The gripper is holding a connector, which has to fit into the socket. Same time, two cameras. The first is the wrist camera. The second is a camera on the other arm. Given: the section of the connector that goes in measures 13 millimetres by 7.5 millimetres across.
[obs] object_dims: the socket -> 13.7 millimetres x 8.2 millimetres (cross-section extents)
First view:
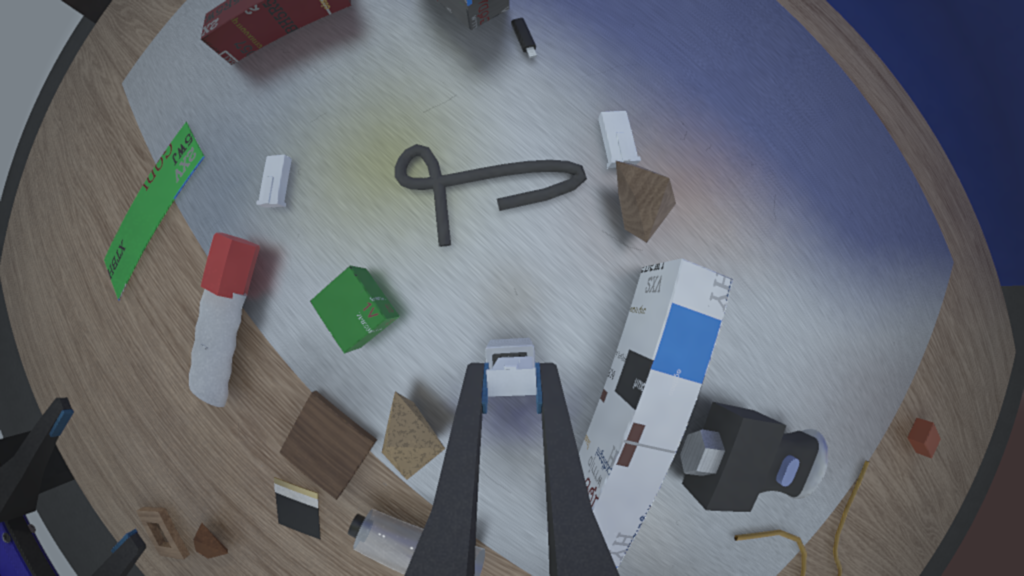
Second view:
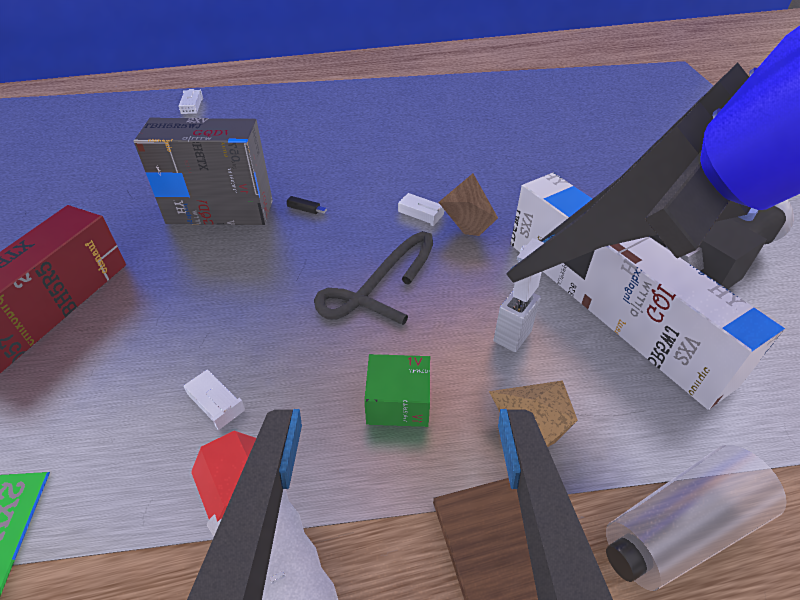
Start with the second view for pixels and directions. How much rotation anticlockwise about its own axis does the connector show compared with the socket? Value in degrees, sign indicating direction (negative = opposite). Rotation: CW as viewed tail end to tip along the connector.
0

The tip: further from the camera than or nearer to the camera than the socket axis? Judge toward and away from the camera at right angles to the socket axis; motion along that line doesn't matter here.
Further

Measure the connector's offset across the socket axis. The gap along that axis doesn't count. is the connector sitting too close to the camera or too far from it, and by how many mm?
too far from the camera, 1.8 mm

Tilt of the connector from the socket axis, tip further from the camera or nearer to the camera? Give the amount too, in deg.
Further, 3 degrees

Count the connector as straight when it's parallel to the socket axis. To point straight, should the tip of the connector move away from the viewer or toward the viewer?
toward

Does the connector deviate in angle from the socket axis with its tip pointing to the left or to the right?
Right

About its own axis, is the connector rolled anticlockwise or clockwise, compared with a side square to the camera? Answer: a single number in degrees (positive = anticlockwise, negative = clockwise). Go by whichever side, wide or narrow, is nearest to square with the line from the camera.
-20

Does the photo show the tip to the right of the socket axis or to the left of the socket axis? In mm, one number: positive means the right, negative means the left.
+1.1

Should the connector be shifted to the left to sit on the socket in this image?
Yes

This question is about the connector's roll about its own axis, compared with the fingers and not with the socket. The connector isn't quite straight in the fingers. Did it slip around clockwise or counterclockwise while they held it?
It slipped around counterclockwise, 3 degrees.

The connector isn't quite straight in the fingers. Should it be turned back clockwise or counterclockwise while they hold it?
It should be turned back clockwise, 3 degrees.
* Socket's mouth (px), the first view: (510, 363)
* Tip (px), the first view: (516, 367)
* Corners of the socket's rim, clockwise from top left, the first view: (491, 353), (527, 351), (529, 372), (493, 374)
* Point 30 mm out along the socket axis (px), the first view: (510, 380)
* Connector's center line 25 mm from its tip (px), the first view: (511, 381)
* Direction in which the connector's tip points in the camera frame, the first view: [0.06, 0.03, 1.00]
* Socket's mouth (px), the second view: (520, 301)
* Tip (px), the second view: (525, 291)
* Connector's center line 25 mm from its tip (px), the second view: (532, 253)
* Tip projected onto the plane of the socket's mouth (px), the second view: (523, 299)
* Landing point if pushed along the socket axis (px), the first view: (515, 364)

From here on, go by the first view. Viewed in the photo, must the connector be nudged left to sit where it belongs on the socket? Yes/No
Yes

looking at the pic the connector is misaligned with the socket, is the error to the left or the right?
to the right
